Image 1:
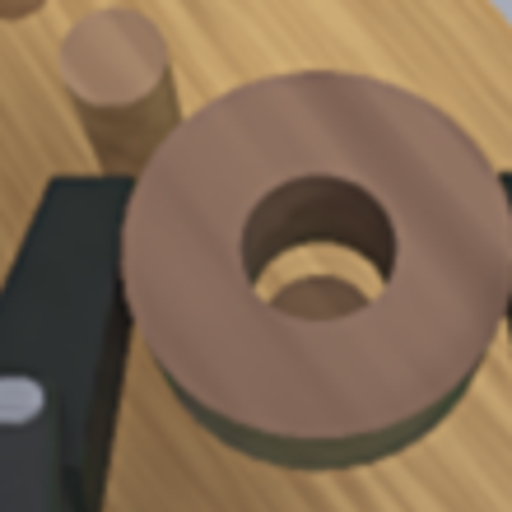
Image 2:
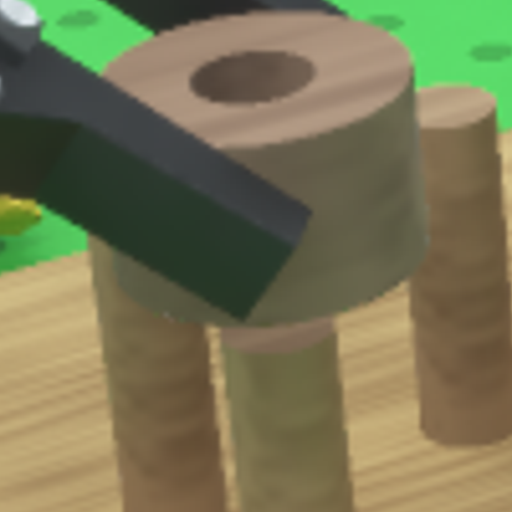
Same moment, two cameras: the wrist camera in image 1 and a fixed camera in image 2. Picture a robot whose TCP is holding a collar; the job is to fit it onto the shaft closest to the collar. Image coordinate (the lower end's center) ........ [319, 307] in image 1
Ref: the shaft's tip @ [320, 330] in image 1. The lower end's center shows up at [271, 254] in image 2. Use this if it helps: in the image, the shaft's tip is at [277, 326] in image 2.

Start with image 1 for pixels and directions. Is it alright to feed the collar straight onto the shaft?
Yes. It's lined up and straight, so guide it straight on.
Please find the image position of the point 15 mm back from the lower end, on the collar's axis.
[319, 264]
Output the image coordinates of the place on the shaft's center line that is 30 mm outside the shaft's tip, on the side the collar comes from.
[318, 247]
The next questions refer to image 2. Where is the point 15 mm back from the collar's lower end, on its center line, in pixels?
[257, 125]
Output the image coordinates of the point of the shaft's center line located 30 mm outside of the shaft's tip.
[248, 69]
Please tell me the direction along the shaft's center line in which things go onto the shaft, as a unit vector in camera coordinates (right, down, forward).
[0.08, 0.88, 0.46]
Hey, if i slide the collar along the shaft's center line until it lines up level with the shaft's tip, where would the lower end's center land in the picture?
[279, 326]
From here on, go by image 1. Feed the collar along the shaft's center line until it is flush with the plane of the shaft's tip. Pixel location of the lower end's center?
[320, 327]
